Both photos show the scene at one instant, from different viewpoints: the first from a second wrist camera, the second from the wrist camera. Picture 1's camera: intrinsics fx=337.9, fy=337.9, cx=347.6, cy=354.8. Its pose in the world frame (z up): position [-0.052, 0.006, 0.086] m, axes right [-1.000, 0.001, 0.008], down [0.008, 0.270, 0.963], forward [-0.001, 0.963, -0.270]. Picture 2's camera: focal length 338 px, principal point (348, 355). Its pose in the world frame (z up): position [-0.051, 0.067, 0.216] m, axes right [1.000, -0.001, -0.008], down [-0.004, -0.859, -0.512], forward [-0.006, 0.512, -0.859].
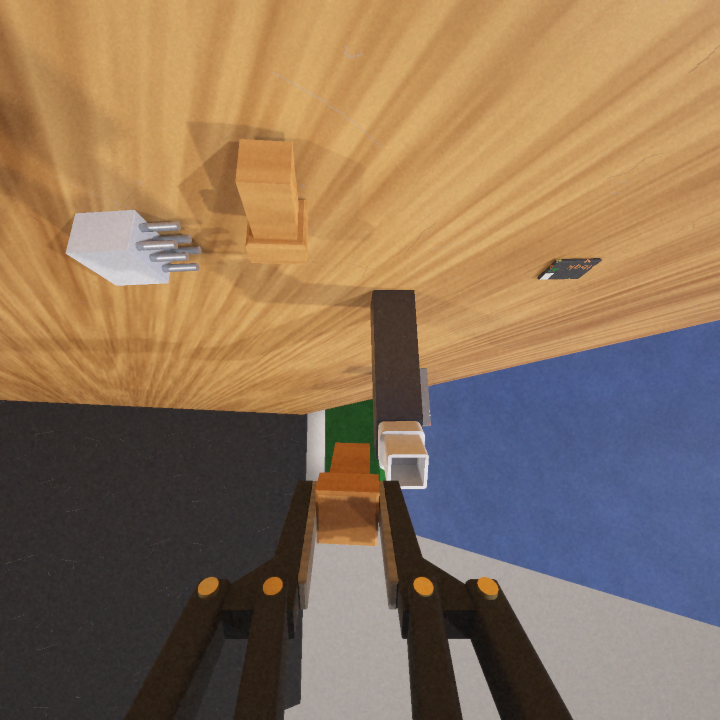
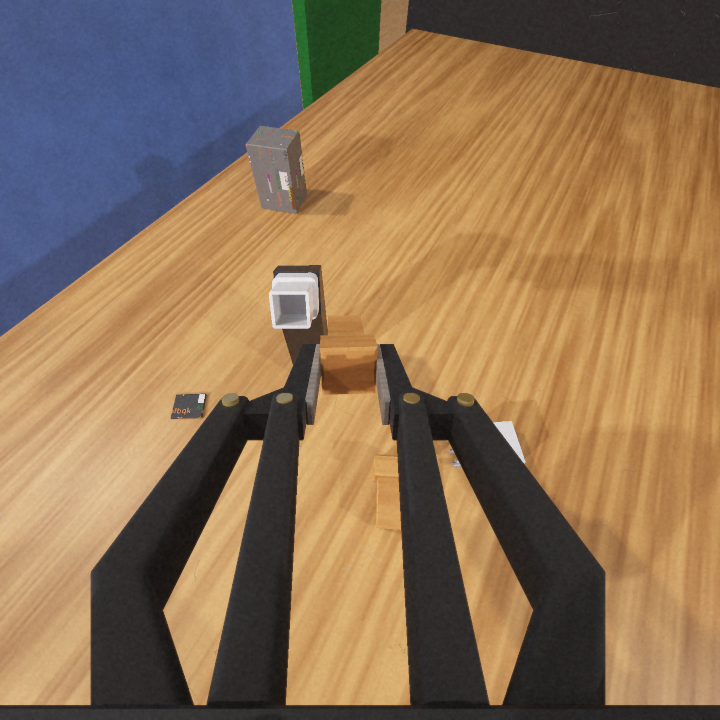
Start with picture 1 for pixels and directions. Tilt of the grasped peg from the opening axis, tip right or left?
right
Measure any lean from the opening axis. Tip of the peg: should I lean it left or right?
Left.
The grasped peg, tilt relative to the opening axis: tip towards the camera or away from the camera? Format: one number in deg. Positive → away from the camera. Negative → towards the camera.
3
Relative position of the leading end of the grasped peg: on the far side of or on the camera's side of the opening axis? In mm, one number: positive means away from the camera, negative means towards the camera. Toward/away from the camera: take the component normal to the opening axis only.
-12
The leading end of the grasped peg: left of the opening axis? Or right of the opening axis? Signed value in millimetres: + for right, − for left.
-23
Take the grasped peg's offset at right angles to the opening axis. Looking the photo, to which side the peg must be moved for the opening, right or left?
Right
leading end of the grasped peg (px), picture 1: (352, 458)
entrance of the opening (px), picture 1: (407, 472)
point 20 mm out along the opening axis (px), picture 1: (416, 504)
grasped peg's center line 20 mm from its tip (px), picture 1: (349, 487)
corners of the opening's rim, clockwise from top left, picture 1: (391, 457), (425, 457), (423, 486), (390, 486)
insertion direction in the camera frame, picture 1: [0.00, -0.29, 0.96]
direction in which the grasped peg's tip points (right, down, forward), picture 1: [0.06, -0.25, 0.97]
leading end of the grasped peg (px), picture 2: (344, 330)
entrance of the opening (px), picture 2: (290, 310)
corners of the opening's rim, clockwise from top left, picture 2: (272, 294), (305, 294), (307, 325), (275, 325)
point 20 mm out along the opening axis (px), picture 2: (282, 327)
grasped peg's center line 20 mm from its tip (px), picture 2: (346, 350)
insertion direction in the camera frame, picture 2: [0.00, -0.45, 0.89]
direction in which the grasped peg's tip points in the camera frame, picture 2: [-0.06, -0.49, 0.87]
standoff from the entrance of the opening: 2 mm
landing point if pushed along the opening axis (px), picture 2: (344, 327)
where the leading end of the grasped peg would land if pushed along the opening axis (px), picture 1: (352, 455)
